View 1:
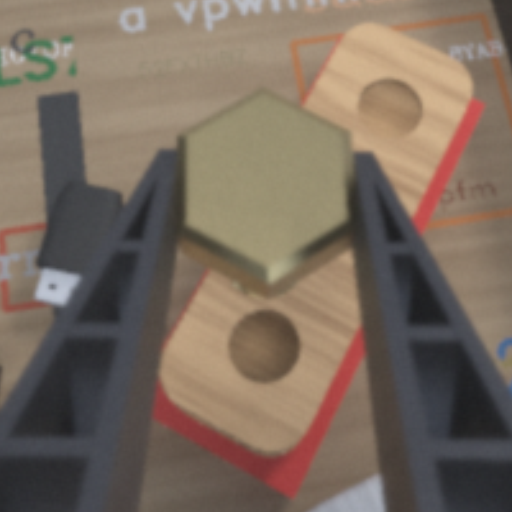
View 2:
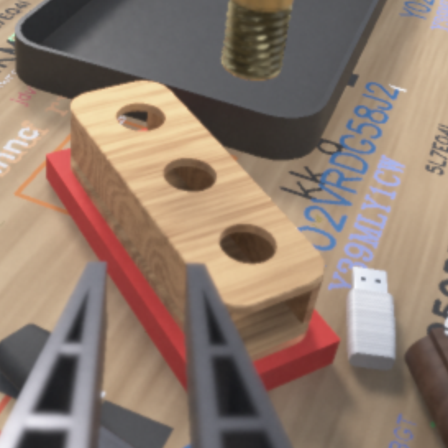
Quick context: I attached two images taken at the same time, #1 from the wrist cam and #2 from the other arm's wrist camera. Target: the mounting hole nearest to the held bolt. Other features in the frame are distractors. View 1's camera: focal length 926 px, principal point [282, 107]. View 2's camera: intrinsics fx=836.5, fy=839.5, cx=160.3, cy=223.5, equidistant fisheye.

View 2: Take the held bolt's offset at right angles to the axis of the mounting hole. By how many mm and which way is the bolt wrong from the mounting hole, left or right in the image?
7.2 mm left
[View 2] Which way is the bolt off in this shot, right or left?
It's off to the left.
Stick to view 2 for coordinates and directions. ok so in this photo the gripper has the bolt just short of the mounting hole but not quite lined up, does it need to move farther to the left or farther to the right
farther to the right
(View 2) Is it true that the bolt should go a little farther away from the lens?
No
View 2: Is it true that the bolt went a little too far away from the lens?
Yes
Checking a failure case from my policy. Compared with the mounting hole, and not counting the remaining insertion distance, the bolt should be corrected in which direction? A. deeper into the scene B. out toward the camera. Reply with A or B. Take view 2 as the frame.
B
